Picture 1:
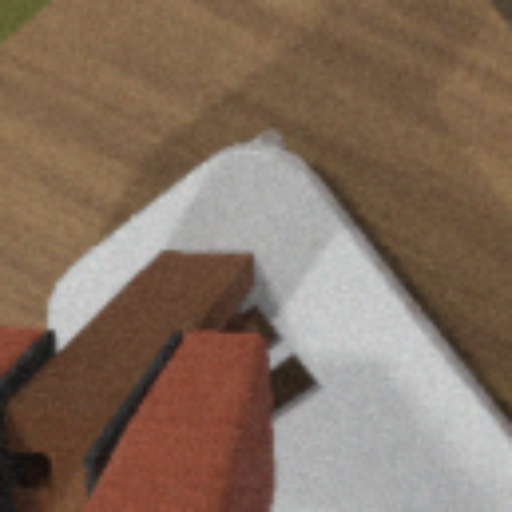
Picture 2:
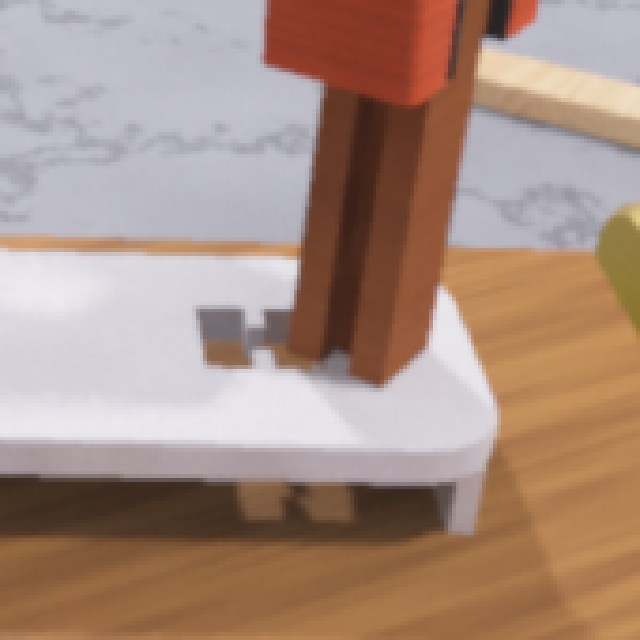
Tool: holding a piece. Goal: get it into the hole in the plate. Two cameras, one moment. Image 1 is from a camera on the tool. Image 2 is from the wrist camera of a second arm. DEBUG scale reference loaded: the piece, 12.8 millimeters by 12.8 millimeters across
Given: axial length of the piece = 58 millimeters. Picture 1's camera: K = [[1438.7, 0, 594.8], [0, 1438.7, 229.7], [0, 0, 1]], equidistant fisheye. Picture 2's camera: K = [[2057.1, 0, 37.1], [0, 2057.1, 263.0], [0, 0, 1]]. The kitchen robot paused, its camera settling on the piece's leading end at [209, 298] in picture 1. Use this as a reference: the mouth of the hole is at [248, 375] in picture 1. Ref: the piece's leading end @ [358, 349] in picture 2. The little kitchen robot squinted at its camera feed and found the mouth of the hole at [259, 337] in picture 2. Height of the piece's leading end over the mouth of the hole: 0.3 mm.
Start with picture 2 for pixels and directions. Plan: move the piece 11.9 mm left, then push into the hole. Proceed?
No. Twist the piece 36 deg counterclockwise, as seen from its back end. Then make that move, and guide it straight in.

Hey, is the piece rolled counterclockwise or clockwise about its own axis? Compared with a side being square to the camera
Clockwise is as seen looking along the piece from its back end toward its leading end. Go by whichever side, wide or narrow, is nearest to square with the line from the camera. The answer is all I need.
clockwise
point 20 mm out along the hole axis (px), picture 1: [216, 433]
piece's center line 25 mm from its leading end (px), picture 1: [158, 360]
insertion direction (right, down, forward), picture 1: [-0.03, -0.26, 0.97]
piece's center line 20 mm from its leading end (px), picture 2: [381, 201]
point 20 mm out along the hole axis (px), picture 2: [275, 190]
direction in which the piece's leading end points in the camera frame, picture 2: [-0.06, 0.88, 0.47]
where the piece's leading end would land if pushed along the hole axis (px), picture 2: [357, 351]
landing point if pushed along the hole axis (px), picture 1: [209, 297]
